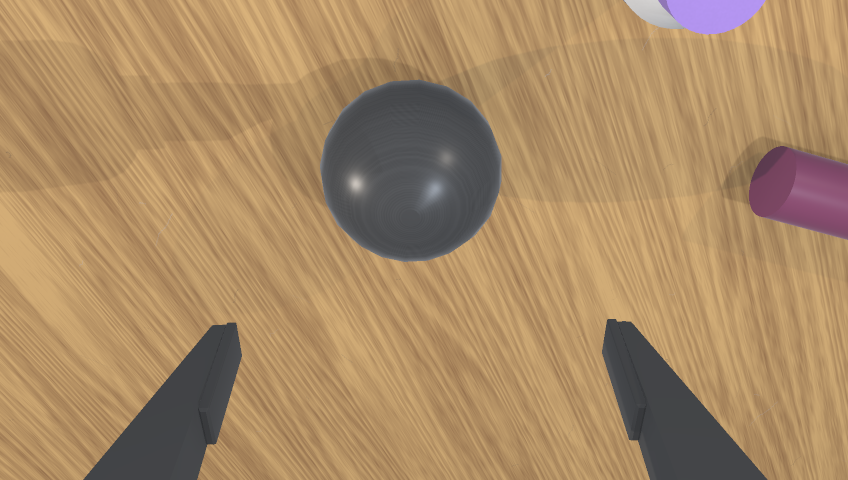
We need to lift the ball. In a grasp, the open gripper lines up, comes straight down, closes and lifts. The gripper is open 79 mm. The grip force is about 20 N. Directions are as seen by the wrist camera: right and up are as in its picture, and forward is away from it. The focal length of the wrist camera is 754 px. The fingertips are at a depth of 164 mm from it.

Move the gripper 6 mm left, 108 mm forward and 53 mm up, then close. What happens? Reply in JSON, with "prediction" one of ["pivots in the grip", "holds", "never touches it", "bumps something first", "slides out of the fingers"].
{"prediction": "holds"}

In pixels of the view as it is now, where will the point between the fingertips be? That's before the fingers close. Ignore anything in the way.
[406, 149]
